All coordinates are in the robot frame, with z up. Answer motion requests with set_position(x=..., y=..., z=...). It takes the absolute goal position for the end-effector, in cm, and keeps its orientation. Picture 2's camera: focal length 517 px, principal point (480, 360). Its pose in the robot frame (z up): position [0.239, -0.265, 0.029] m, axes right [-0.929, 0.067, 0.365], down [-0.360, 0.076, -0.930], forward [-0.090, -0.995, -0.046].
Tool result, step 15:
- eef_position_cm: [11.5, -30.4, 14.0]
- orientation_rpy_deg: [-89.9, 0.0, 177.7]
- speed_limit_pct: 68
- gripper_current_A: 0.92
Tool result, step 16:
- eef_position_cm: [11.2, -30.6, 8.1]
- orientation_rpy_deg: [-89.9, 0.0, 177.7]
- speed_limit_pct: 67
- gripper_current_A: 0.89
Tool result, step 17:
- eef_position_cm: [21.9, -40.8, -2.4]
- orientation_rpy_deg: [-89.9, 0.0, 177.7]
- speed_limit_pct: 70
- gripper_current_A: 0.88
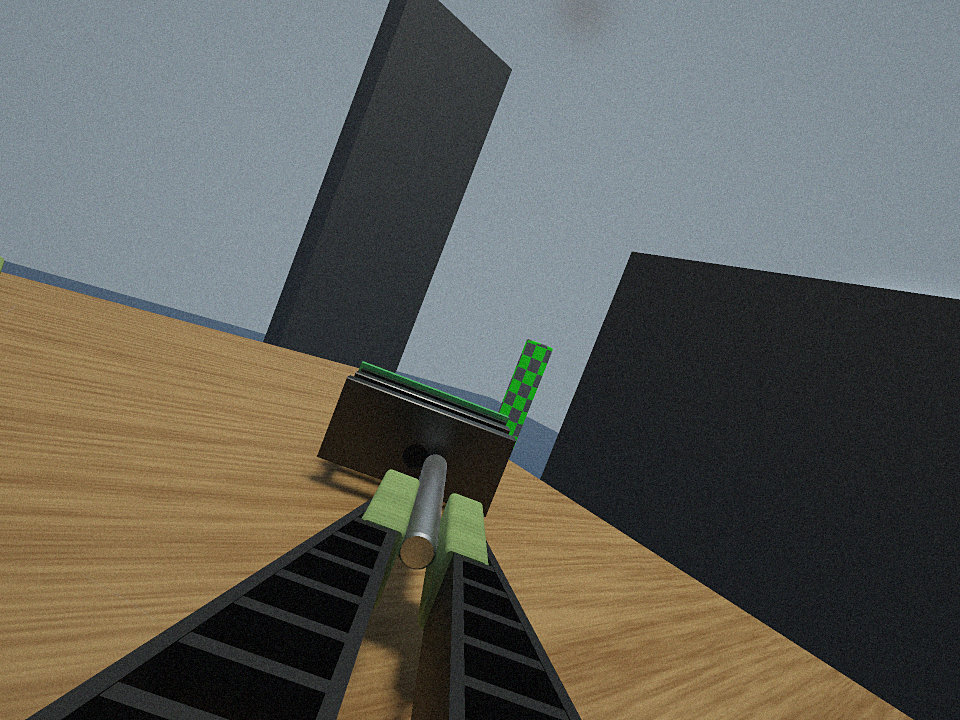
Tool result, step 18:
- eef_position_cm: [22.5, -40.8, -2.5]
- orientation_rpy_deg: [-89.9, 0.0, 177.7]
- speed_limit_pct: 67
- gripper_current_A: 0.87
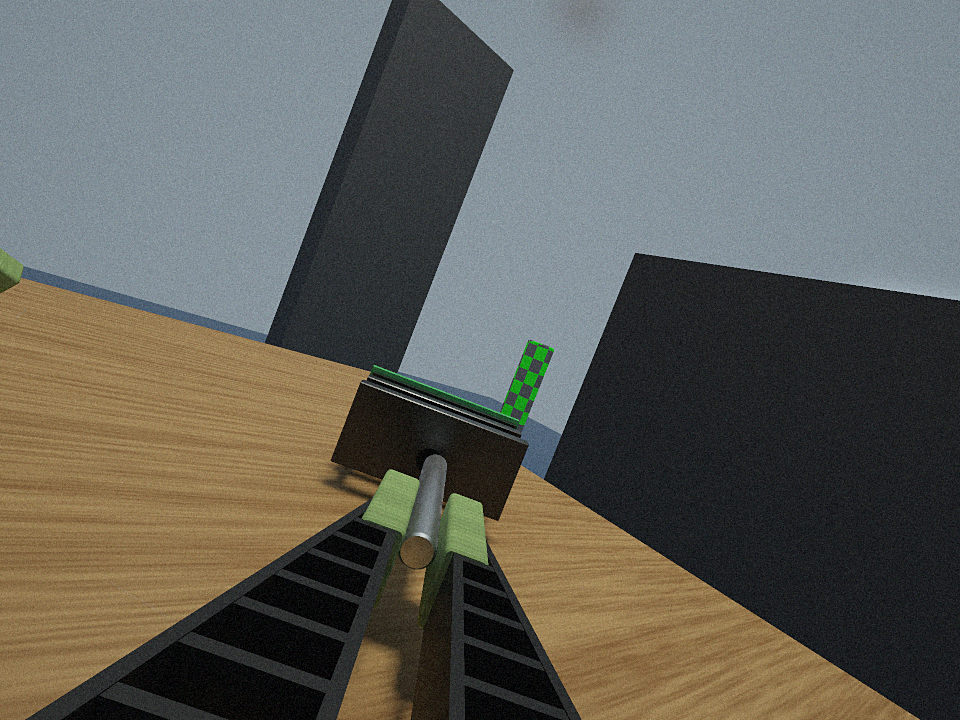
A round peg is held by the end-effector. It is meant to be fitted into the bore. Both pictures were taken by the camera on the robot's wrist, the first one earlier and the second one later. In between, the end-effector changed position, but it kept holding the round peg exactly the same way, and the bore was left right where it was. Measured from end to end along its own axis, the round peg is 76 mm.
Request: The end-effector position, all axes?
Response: [22.5, -40.8, -2.5]

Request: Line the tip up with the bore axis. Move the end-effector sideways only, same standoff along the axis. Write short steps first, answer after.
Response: Now at [22.5, -40.8, -2.5]
Move by [0.3, 0.0, -0.1]
x: 22.5 + 0.3 = 22.8
y: -40.8 + 0.0 = -40.8
z: -2.5 - 0.1 = -2.6
=> set_position(x=22.8, y=-40.8, z=-2.6)
